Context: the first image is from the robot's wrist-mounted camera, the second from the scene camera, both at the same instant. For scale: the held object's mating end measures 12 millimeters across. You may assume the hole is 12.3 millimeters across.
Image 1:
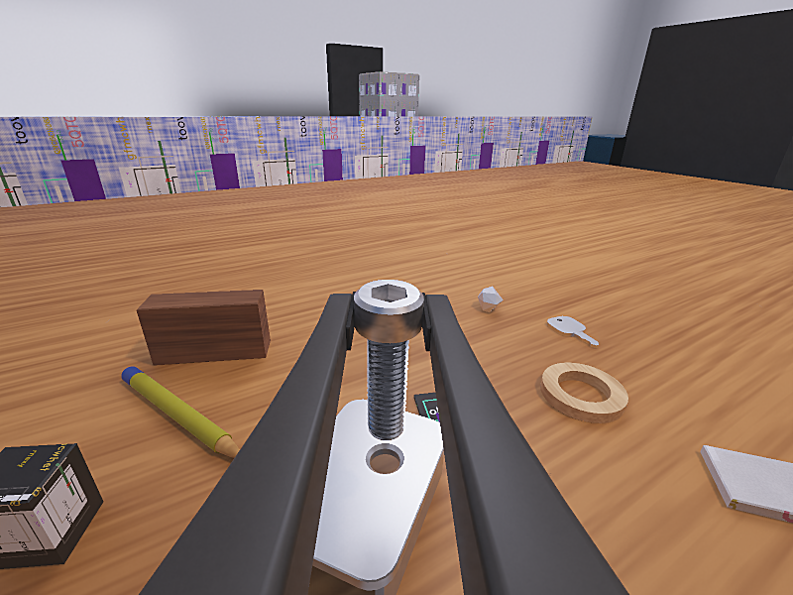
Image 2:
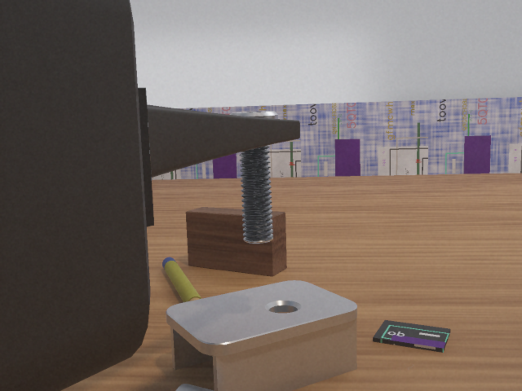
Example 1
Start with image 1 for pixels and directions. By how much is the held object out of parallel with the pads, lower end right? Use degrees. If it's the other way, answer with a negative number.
-1
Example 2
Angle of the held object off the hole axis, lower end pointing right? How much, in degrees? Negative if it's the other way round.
-1
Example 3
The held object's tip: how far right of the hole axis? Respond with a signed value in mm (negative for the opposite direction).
+0.3
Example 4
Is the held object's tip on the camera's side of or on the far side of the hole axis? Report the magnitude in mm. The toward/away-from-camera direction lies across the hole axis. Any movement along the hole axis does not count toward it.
Camera's side, 16.5 mm
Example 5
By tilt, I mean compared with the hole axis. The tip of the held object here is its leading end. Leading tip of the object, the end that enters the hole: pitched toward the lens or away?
Away
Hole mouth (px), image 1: (384, 458)
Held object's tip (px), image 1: (386, 427)
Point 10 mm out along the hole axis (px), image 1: (385, 439)
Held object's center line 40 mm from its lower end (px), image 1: (388, 321)
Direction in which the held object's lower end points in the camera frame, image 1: [-0.03, 0.88, 0.47]
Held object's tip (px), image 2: (258, 239)
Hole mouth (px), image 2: (283, 306)
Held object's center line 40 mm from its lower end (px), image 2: (253, 136)
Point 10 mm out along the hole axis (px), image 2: (282, 283)
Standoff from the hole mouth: 32.2 mm
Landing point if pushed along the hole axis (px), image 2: (260, 319)
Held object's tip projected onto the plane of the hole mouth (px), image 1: (385, 495)
